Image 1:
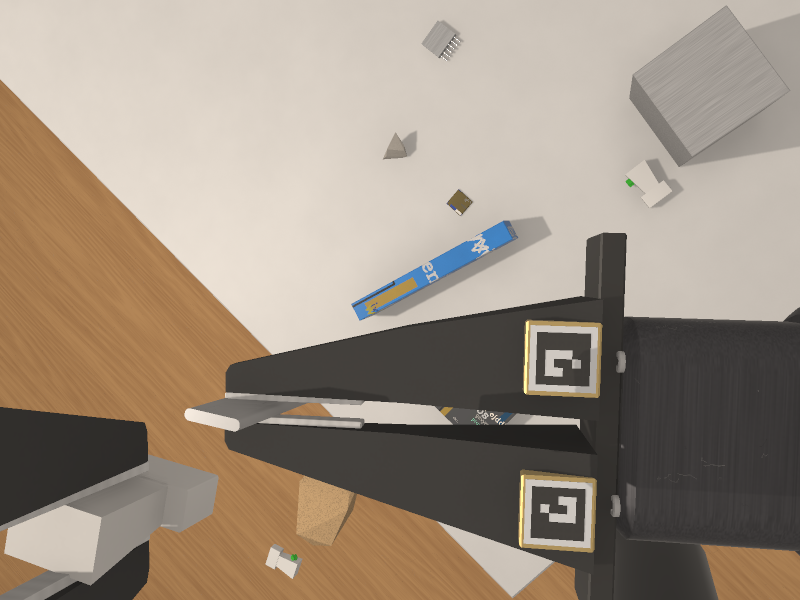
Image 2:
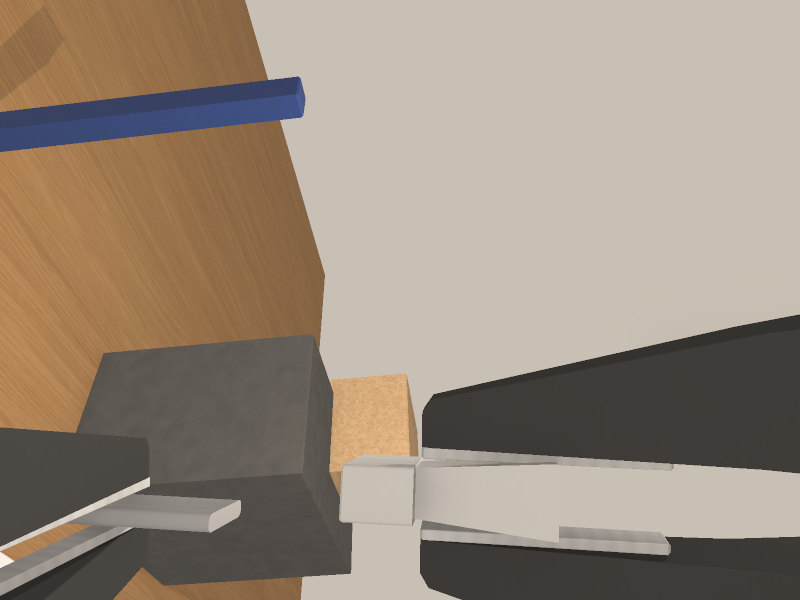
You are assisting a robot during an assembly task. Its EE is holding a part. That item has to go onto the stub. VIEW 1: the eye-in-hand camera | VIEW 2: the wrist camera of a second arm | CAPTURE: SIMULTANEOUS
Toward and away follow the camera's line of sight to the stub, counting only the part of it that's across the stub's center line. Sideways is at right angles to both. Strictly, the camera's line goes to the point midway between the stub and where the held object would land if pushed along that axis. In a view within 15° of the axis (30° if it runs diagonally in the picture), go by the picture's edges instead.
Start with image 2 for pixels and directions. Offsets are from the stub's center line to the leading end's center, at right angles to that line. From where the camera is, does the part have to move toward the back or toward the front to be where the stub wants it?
back

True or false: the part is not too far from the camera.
True

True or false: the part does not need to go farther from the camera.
False

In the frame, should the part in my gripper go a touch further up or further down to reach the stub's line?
down

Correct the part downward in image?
Yes
